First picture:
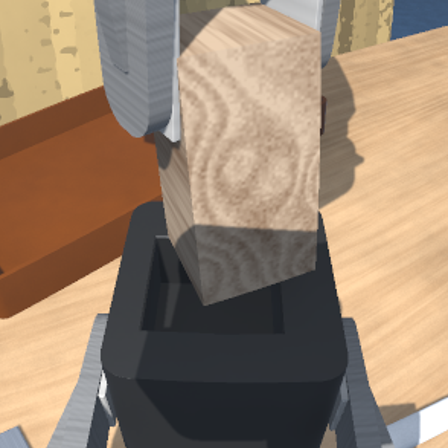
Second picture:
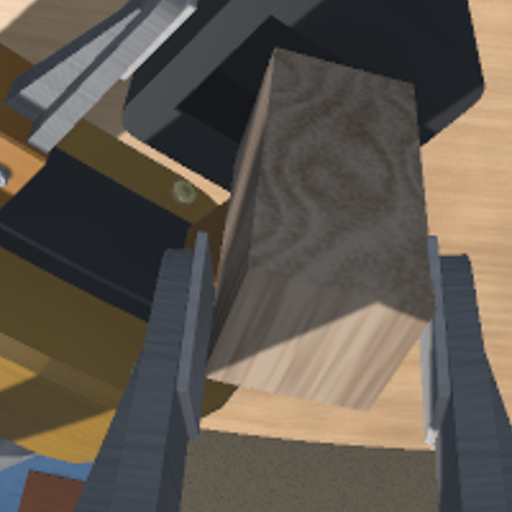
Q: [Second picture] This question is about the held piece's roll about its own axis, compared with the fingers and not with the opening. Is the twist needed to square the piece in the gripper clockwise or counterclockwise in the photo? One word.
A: counterclockwise
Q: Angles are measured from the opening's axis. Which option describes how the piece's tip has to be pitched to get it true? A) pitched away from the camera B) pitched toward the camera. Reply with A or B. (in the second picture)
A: B
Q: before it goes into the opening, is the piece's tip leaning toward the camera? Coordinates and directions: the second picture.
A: no
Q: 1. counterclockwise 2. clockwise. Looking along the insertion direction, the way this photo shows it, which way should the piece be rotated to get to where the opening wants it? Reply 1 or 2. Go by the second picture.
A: 2
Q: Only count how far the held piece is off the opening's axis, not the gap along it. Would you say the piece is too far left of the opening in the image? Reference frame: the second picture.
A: No
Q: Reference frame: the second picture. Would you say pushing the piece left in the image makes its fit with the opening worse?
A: No
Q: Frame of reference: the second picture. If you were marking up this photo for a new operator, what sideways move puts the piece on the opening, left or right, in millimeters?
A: Left, 4.6 mm
